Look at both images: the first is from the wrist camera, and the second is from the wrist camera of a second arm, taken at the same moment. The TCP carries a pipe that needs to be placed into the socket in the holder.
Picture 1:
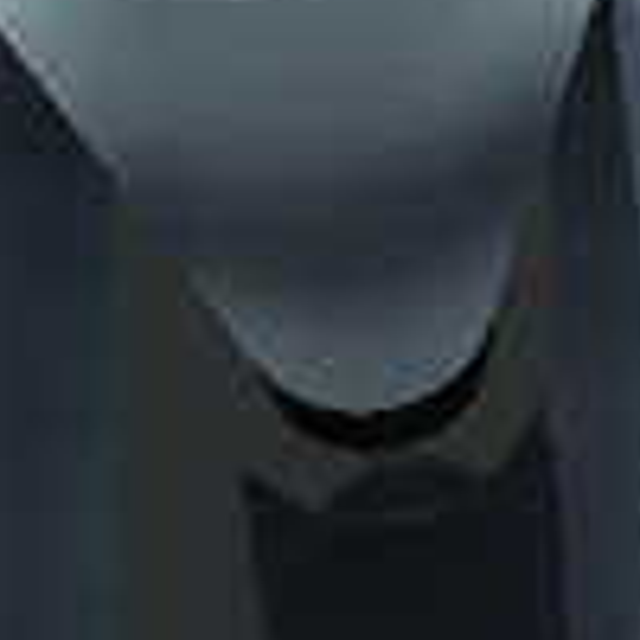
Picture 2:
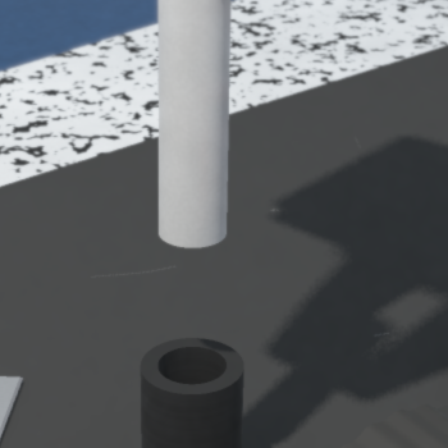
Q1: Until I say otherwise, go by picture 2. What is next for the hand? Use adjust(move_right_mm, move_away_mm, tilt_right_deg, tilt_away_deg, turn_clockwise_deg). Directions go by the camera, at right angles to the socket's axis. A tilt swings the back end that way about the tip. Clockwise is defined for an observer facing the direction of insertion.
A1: adjust(0.1, 0.1, 0, 0, 0)
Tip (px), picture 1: [361, 270]
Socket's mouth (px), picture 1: [370, 328]
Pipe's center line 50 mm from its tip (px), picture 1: [327, 76]
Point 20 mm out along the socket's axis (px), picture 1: [364, 292]
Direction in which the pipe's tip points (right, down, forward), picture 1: [0.01, 0.24, 0.97]
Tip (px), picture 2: [192, 232]
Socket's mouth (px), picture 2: [192, 365]
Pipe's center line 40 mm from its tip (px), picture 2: [194, 14]
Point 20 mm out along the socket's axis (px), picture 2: [193, 269]
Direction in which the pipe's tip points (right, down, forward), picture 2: [-0.03, 0.93, 0.38]
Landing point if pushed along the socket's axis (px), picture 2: [191, 365]
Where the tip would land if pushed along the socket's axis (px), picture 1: [371, 325]
